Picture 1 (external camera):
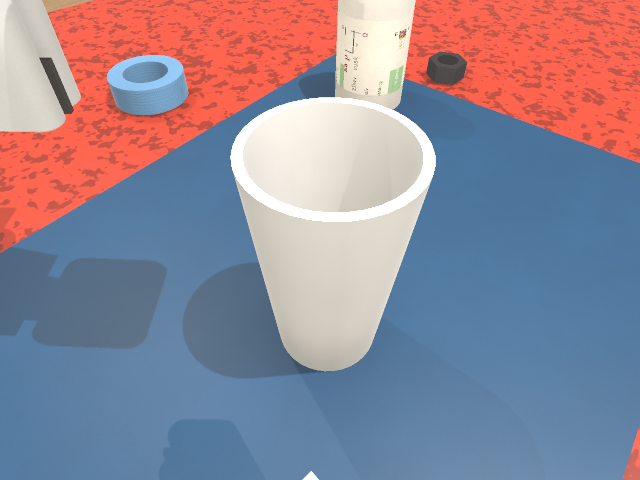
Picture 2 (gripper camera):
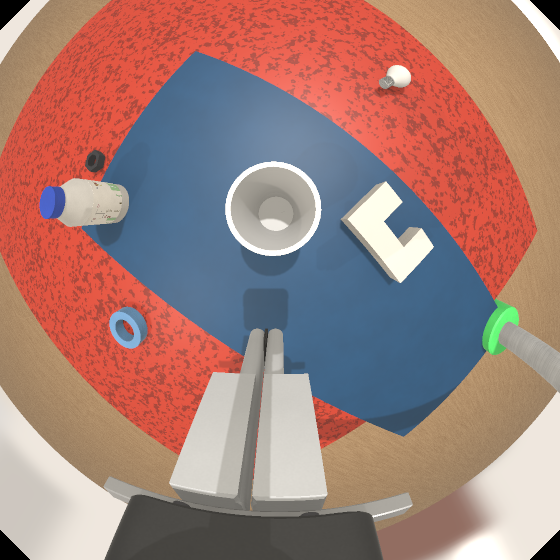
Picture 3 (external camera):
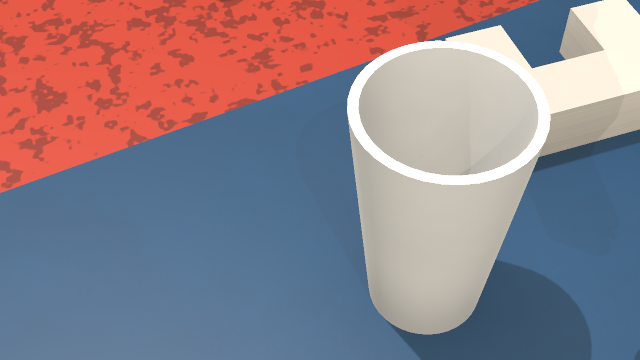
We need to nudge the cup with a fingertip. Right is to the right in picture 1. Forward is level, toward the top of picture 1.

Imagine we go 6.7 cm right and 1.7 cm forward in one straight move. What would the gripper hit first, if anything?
Nothing
